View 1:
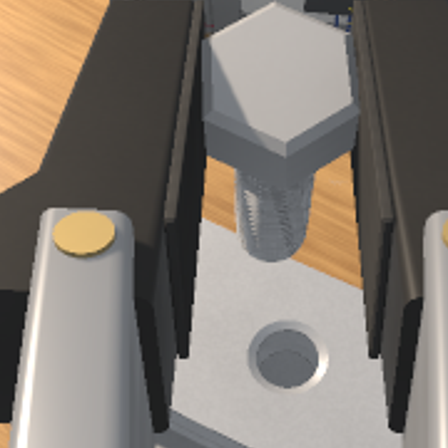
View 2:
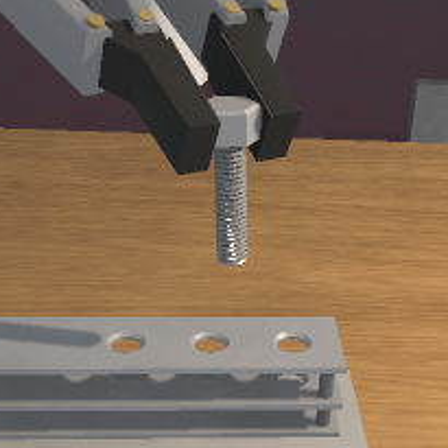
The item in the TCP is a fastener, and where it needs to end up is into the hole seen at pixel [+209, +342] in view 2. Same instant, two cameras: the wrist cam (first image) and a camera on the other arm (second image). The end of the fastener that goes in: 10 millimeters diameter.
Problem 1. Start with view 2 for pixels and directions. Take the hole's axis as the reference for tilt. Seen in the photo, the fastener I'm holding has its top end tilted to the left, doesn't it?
Yes
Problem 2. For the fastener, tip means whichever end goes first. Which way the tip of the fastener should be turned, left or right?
It should be turned to the left.
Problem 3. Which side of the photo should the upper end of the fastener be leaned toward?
The right.
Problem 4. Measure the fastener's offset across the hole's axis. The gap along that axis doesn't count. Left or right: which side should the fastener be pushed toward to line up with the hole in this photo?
left
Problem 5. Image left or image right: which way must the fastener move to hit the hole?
Image left
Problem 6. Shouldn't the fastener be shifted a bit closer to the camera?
No
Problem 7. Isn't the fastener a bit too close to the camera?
Yes
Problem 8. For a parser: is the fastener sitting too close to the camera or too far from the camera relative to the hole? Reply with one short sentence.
It is too close to the camera.
